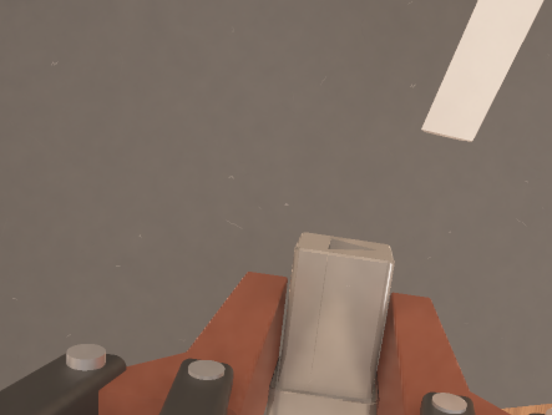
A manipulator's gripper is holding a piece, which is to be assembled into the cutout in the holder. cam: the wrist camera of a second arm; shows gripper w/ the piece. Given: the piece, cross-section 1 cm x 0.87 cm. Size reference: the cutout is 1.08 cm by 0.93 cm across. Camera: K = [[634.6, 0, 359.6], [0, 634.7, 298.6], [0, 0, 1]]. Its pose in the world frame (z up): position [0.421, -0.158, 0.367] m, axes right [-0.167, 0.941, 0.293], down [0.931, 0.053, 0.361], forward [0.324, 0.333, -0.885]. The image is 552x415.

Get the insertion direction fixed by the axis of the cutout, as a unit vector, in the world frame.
[1.00, 0.00, 0.06]
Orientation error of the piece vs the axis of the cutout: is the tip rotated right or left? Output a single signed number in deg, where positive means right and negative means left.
-12.6
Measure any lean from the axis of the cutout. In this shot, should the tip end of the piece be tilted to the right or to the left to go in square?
It should be tilted to the right.
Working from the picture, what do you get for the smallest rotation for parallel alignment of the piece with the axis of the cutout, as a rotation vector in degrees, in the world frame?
[0, -27, 3]
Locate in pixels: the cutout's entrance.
[345, 245]
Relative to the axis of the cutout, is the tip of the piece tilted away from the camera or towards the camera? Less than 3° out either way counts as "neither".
Away
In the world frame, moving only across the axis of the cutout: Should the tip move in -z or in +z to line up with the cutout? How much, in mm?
7 mm -z
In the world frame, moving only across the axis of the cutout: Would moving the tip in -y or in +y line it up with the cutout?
-y
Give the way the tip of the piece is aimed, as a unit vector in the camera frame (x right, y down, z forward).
[-0.32, 0.70, 0.64]
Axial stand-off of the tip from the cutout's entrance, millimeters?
24 mm
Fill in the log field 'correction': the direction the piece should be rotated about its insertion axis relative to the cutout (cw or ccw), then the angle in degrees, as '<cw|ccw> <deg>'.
ccw 13.7
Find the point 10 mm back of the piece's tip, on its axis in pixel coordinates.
[465, 77]
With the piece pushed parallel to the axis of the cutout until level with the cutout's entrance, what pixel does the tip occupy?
[418, 259]
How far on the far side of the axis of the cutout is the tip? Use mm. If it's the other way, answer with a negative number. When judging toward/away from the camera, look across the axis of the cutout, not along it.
-2
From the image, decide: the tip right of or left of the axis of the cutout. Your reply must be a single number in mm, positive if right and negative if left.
14
